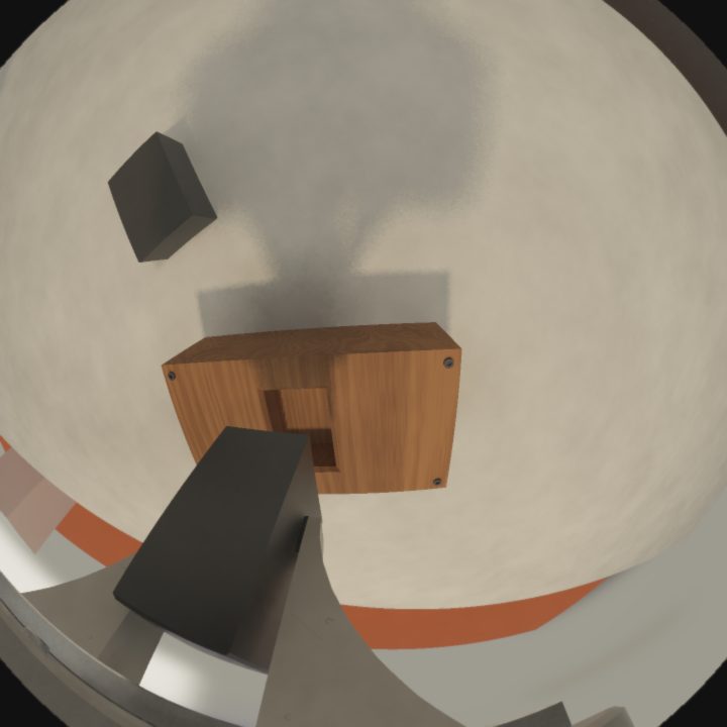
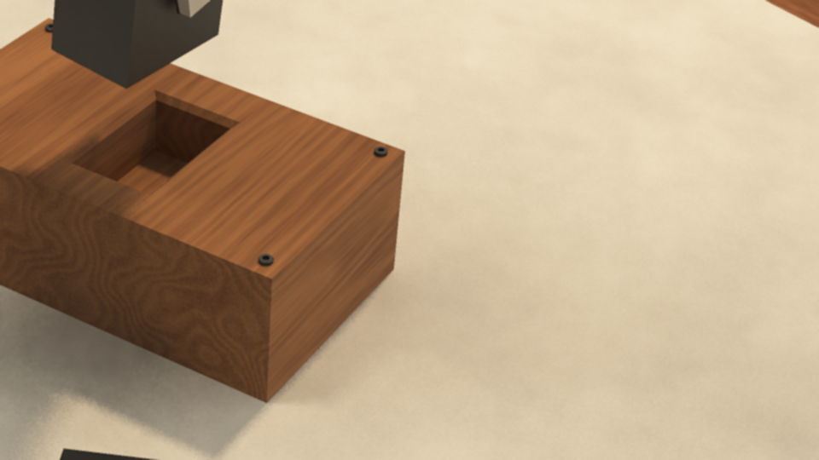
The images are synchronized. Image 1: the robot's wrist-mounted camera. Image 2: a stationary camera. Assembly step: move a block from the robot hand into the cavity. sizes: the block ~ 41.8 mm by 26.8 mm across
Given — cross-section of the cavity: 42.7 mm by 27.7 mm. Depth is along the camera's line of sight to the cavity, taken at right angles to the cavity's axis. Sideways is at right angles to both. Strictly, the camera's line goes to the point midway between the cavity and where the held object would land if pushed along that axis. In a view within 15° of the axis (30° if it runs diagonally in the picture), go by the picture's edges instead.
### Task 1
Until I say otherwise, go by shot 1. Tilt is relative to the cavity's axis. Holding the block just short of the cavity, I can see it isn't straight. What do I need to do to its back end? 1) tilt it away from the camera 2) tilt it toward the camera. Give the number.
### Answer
2
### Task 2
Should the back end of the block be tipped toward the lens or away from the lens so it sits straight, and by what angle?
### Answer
Toward the lens, 4°
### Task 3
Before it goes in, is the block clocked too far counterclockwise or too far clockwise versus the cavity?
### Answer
clockwise
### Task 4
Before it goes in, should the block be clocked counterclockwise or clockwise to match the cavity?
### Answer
counterclockwise
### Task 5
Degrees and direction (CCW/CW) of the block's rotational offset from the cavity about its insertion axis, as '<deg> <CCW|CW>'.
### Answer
3 CW
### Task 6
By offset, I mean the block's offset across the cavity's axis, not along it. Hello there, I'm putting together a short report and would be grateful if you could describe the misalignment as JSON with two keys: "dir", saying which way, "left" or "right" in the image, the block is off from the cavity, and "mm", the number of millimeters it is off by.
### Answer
{"dir": "left", "mm": 3}
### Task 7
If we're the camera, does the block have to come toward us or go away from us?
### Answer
away from us
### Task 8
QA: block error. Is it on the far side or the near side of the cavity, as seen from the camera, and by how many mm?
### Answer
Near side, 6 mm
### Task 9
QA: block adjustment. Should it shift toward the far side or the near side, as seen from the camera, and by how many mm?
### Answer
Far side, 6 mm
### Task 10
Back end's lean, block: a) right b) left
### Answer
b
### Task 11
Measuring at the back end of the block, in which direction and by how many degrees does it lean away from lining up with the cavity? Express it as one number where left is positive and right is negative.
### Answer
+4°
